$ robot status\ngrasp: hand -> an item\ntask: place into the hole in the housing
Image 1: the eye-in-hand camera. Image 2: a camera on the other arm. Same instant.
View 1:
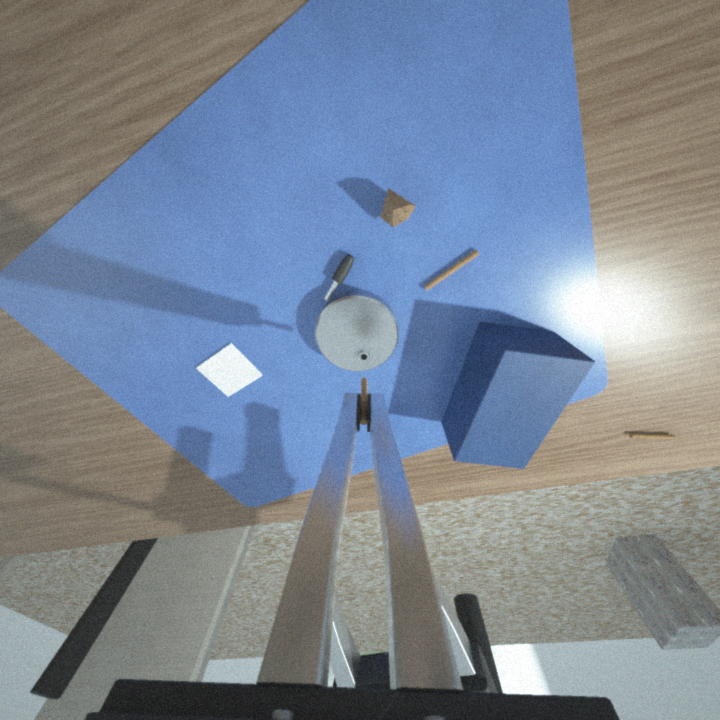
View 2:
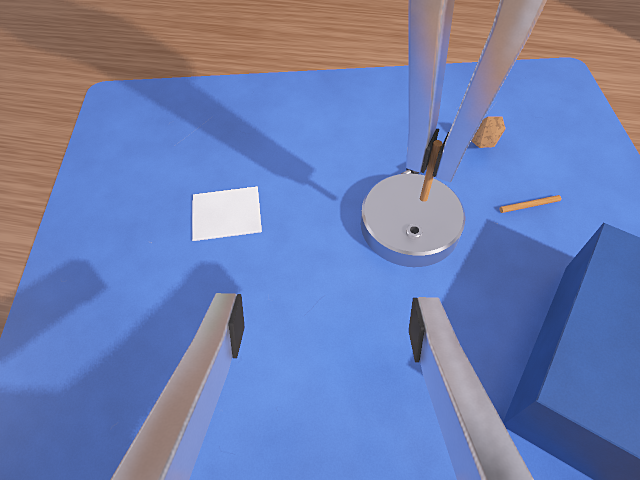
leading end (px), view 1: (364, 380)
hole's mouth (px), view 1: (363, 357)
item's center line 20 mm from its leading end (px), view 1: (364, 397)
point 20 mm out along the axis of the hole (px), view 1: (363, 370)
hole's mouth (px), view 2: (414, 230)
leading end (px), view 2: (423, 198)
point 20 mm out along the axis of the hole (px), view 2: (419, 210)
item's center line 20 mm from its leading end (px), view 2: (429, 175)
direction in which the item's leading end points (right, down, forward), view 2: [0.02, 0.55, 0.83]
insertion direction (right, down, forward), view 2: [0.02, 0.55, 0.83]
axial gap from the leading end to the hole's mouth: 32.2 mm
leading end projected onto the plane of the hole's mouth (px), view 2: (415, 231)
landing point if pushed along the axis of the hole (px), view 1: (364, 357)
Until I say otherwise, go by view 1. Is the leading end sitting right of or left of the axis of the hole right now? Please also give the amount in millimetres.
right, 0.6 mm
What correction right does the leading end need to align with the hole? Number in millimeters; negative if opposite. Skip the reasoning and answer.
-0.6
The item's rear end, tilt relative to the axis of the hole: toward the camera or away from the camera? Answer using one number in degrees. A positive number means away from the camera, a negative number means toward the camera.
0
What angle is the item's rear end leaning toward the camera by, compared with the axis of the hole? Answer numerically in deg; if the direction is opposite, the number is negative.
0
